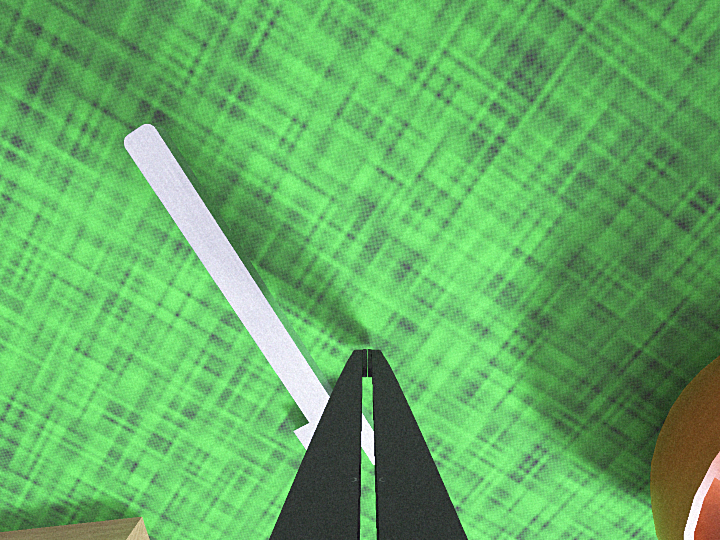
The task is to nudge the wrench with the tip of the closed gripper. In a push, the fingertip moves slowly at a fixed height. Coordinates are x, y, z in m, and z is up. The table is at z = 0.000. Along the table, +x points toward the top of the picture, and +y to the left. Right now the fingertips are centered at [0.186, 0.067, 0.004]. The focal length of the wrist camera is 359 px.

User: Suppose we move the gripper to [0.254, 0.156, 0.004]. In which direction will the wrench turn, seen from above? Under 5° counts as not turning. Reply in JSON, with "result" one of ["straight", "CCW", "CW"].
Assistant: {"result": "CCW"}
